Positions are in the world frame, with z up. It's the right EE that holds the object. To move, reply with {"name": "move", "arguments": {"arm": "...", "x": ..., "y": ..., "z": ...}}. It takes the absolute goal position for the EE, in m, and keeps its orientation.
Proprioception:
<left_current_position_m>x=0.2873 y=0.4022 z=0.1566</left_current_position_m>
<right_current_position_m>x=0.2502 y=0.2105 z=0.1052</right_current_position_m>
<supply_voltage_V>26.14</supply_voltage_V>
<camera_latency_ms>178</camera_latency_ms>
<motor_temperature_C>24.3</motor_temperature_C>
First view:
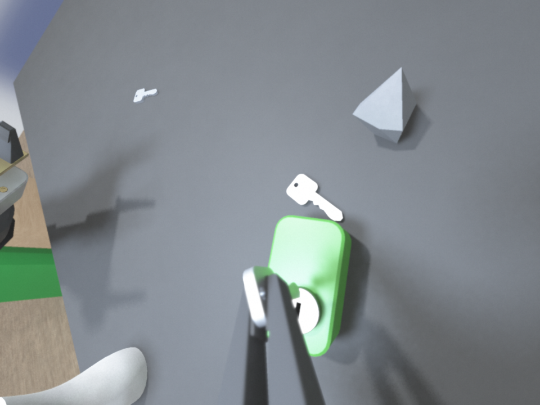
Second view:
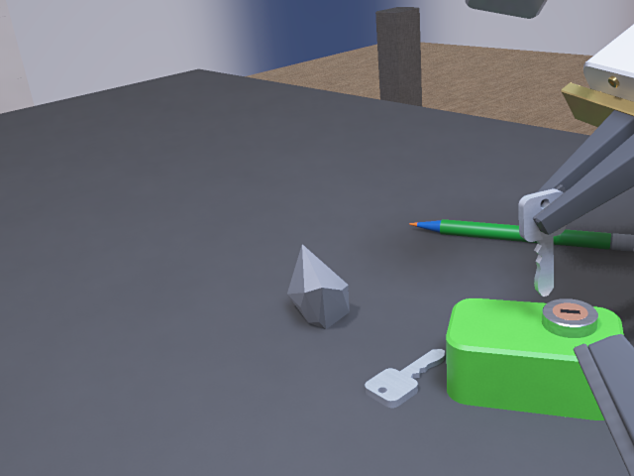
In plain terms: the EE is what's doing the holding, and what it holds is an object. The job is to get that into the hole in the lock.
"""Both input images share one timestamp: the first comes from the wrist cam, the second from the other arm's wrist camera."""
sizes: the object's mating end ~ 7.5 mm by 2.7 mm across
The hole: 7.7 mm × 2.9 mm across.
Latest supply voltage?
26.14 V
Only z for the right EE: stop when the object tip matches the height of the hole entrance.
{"name": "move", "arguments": {"arm": "right", "x": 0.2502, "y": 0.2105, "z": 0.0983}}
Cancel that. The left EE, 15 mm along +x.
{"name": "move", "arguments": {"arm": "left", "x": 0.3023, "y": 0.4022, "z": 0.1566}}
